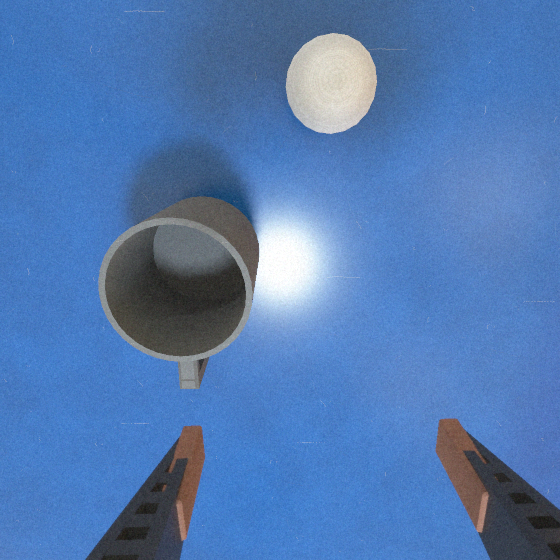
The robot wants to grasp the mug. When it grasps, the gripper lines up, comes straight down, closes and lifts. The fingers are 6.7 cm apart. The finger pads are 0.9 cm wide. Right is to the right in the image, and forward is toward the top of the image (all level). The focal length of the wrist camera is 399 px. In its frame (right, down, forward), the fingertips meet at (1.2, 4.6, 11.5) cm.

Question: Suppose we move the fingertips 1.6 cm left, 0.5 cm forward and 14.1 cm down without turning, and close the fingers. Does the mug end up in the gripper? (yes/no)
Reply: yes

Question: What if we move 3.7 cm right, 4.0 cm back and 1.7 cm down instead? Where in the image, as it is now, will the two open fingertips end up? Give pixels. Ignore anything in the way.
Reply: (321, 499) and (507, 494)

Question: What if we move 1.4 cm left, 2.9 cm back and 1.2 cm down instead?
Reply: (172, 488) and (370, 483)

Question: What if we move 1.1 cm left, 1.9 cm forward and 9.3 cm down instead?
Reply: (212, 278) and (348, 274)

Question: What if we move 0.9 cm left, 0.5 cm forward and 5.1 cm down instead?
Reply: (202, 342) and (367, 337)
